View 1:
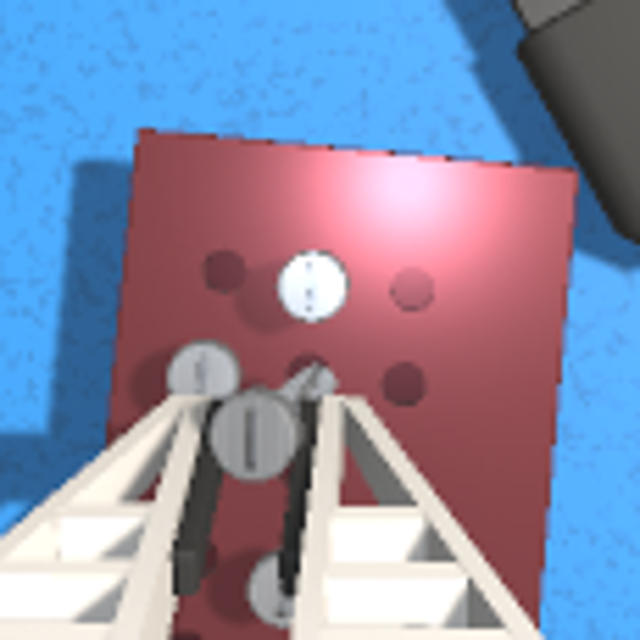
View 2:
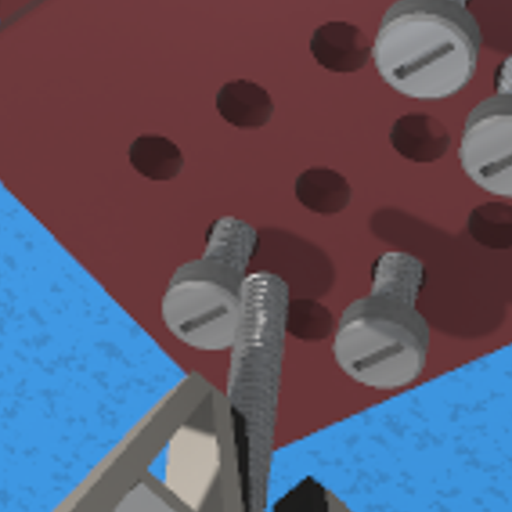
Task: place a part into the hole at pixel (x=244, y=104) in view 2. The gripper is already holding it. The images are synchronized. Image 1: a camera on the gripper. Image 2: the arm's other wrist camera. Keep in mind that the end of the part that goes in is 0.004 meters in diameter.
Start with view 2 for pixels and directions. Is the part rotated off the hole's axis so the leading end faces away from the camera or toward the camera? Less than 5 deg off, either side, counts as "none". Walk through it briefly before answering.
If it were straight, the part would be seen about 42° from end-on
It's seen about 44° from end-on
Its back end leans 44 - 42 = 2° away from the camera, so its leading end points toward the camera
So: none
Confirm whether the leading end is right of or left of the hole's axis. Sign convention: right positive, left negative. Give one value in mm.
6.8
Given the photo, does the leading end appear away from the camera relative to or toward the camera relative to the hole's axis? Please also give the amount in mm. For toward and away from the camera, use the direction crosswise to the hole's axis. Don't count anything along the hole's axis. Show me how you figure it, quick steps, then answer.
Leading end at (265, 288), hole at (244, 104)
Gap along the axis ≈ 14.6 mm
Pushed straight in, it lands at (300, 182)
Its miss has a component of 53.9 px away from the camera
Scale that way ≈ 9.22 px/mm
Offset = 53.9 / 9.22 = 5.8 mm
So: 5.8 mm away
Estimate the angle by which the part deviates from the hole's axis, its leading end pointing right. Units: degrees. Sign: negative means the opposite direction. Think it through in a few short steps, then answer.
Leading end at (265, 288)
10 mm back along its center line: (254, 379)
If it were straight, that would be at (237, 371)
The difference has a component of 19.0 px right
At about 13.17 px/mm, that's 19.0 / 13.17 = 1.4 mm
Its back end leans asin(1.4 / 10) = 8° that way, so its leading end points left
So: -8
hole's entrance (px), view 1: (403, 384)
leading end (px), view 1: (318, 383)
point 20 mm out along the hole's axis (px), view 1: (403, 410)
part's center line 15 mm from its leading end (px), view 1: (286, 409)
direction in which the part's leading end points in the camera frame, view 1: [0.16, 0.00, 0.99]
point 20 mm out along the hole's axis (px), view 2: (187, 248)
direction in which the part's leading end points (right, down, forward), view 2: [0.15, -0.61, 0.78]
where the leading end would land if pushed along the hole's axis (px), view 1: (325, 366)
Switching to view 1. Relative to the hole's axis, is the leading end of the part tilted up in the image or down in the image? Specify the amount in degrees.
2 deg up
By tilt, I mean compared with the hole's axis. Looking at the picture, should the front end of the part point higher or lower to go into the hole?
lower
